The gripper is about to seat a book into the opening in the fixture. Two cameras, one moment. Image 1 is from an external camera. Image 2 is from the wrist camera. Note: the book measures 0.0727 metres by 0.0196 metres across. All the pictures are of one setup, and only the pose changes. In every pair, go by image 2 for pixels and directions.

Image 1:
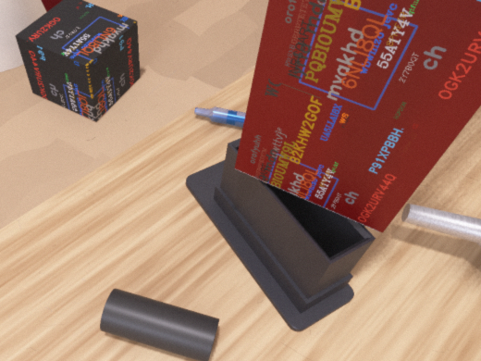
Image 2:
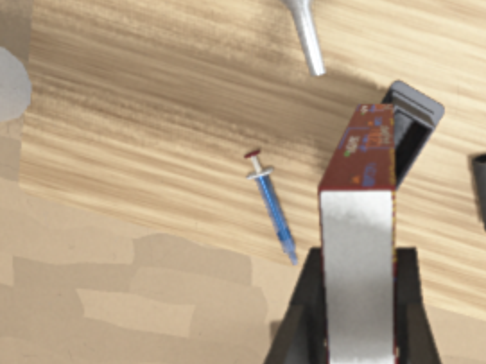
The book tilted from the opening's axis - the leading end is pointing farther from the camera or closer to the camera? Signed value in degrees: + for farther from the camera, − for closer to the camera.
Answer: 0

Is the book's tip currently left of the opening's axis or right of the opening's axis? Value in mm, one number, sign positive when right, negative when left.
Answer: -3.1

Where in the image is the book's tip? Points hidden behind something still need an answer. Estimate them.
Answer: (376, 165)

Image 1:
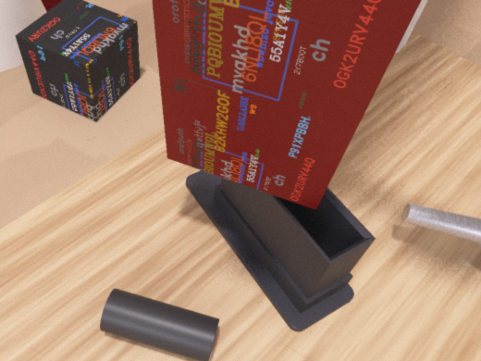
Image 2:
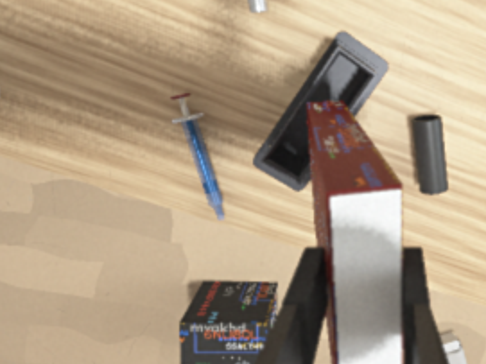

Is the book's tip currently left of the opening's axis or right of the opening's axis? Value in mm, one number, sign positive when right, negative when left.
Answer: 10.2

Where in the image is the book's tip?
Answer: (327, 163)

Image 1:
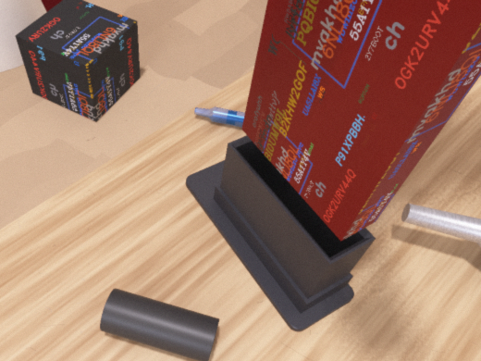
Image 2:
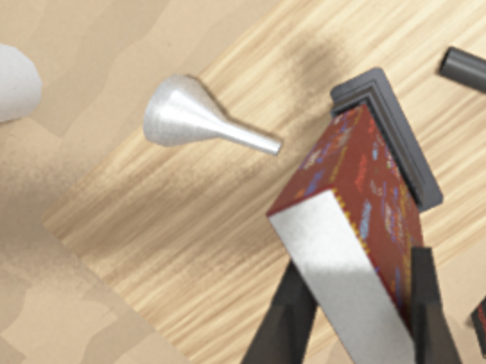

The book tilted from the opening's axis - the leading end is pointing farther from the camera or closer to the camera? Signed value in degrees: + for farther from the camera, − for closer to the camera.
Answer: 0

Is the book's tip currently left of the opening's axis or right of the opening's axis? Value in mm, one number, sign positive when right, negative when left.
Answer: -0.4

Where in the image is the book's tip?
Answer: (377, 165)

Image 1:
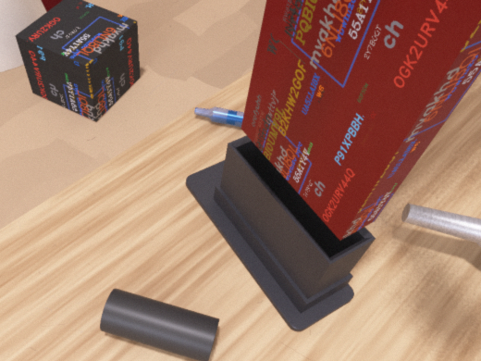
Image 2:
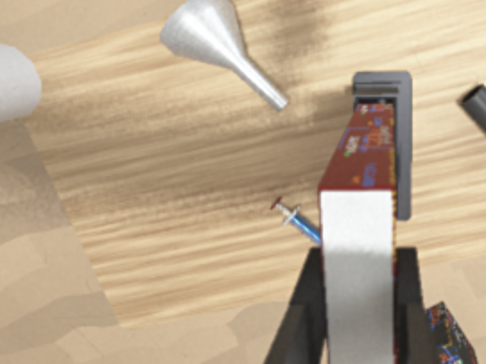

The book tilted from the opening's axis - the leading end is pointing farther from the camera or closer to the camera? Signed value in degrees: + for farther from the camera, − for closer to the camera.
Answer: 0

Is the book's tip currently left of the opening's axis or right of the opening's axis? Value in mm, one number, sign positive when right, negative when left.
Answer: 0.0

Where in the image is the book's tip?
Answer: (376, 165)
